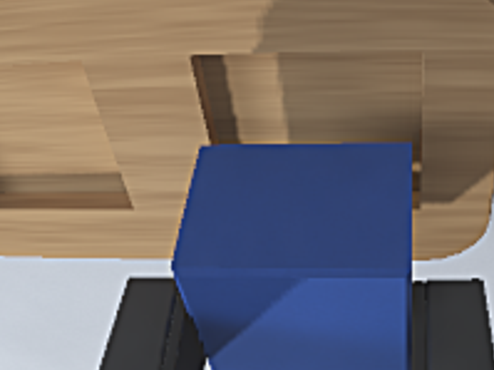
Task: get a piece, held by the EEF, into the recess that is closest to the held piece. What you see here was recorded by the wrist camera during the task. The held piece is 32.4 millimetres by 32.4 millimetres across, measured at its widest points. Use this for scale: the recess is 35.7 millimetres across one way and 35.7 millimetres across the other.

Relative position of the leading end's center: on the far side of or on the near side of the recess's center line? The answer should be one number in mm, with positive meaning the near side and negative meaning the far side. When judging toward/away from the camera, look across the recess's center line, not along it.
-8.6

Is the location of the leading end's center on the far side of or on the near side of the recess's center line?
far side

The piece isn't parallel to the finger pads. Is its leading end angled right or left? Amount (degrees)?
0°

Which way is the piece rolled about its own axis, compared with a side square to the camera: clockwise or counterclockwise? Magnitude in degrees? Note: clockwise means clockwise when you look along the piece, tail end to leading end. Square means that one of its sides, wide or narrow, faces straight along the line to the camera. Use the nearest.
counterclockwise, 9°
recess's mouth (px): (313,138)
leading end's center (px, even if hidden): (313,210)
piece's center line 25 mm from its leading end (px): (301,338)
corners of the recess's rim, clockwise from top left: (189,55), (423,51), (420,209), (226,209)
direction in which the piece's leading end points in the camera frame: [0.00, -0.76, 0.65]
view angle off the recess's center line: 44°
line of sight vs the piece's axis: 49°
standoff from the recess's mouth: 8.2 mm
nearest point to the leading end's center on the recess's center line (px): (309,173)
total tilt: 0°
